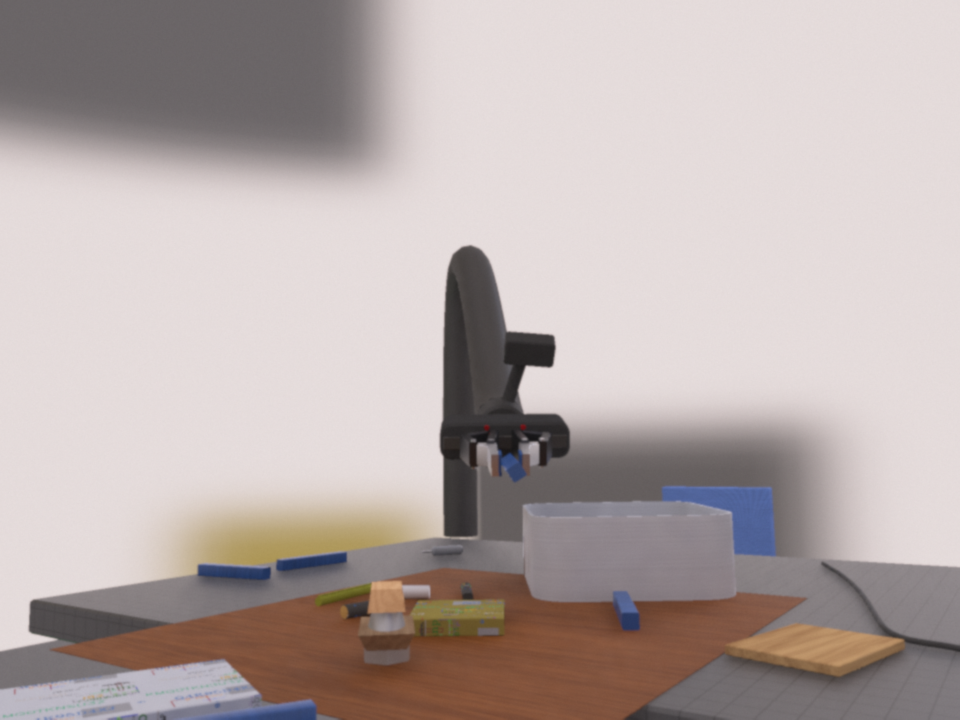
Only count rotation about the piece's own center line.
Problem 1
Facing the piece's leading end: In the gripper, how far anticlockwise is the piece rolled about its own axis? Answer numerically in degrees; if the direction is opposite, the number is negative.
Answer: 32
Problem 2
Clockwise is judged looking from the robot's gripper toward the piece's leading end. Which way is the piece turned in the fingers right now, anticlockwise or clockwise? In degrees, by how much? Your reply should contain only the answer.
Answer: clockwise, 32°
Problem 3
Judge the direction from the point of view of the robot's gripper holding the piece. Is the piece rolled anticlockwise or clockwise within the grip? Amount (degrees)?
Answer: clockwise, 32°
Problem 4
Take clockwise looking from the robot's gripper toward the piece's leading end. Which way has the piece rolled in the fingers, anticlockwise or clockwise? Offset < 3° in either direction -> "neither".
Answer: clockwise
